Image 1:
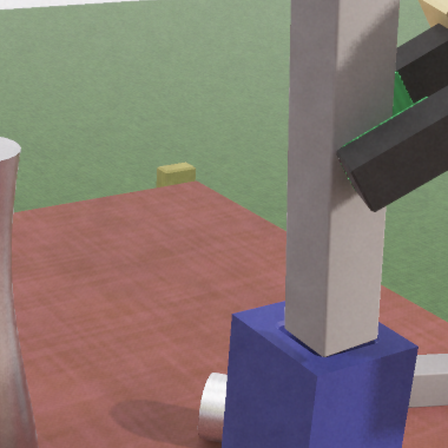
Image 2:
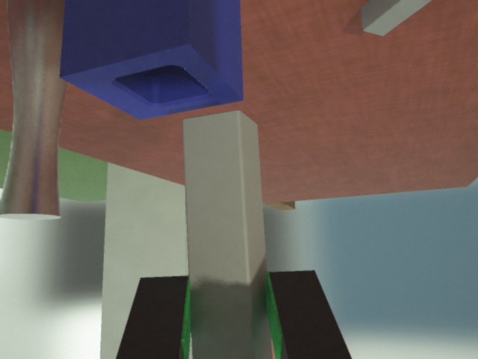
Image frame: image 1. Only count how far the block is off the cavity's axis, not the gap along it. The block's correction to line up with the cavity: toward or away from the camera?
Away
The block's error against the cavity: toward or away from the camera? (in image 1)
Toward
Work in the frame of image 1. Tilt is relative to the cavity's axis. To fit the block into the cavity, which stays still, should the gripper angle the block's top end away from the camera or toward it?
Angle the top end 3 degrees away from the camera.
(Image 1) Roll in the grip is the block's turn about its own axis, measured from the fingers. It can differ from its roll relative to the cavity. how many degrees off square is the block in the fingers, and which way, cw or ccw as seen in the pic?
22° ccw
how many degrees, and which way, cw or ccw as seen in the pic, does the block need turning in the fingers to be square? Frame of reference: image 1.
22° cw
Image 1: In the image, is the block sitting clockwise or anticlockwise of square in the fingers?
anticlockwise
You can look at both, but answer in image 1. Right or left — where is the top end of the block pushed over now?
It is pushed over to the left.
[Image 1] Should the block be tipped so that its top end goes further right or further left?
right
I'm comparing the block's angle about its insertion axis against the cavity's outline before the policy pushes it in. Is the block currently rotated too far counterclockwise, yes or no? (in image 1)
No.
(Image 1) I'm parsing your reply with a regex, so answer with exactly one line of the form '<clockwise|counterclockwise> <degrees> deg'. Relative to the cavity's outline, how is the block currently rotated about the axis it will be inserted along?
clockwise 2 deg
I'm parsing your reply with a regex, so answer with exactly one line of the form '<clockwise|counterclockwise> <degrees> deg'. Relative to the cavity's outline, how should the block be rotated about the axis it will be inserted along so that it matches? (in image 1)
counterclockwise 2 deg
